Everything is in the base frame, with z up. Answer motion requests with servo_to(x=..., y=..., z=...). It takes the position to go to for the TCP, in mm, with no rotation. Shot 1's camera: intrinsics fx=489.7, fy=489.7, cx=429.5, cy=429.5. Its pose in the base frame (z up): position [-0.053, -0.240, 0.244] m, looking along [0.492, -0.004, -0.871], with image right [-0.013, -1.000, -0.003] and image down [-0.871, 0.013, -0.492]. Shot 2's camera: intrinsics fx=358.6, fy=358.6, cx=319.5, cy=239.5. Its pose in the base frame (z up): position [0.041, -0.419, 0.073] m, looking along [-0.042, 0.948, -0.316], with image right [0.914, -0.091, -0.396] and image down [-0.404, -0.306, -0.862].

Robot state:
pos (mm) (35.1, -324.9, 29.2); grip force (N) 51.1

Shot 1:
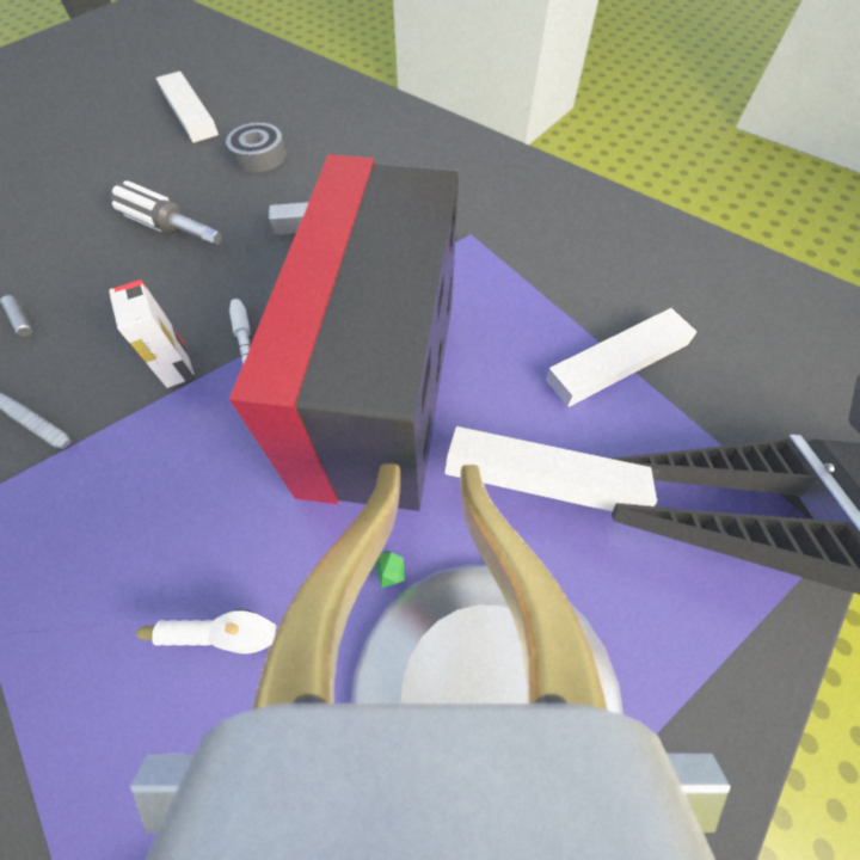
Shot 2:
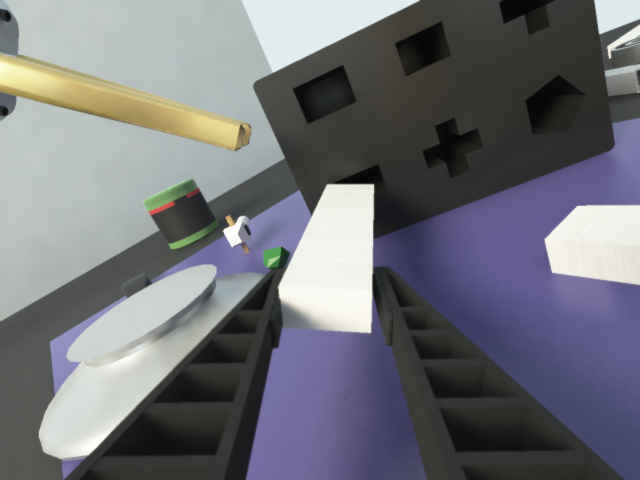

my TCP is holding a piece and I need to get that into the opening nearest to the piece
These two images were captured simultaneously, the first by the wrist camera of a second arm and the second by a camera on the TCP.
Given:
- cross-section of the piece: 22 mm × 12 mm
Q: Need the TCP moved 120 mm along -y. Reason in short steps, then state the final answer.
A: Now at (35.1, -324.9, 29.2)
Move by (0.0, -120.0, 0.0)
x: 35.1 + 0.0 = 35.1
y: -324.9 - 120.0 = -444.9
z: 29.2 + 0.0 = 29.2
Final answer: servo_to(x=35.1, y=-444.9, z=29.2)
